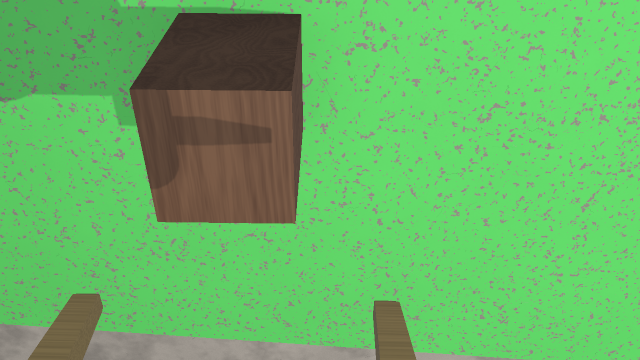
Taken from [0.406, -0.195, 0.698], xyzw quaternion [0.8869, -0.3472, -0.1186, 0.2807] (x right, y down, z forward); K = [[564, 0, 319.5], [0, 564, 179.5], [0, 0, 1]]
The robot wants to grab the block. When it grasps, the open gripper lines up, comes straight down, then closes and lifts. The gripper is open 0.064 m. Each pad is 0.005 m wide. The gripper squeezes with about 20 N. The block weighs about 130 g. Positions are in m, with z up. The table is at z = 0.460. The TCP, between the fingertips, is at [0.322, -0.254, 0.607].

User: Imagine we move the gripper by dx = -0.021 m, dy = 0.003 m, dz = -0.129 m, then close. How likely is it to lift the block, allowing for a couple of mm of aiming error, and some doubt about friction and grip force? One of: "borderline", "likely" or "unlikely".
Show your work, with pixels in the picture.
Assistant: Open fingertips: [166, 95] and [313, 99]
Their height above the table: 0.018 m
Way in: clear.
The fingers overlap it by 0.055 m from their tips.
Width at the pads: 0.052 m
Once gripped, the pads press on it head-on.
Weight: about 130 g
Center of mass: [233, 111], 0.003 m horizontally from the middle of where it's gripped
The pads can hold that.
Answer: likely
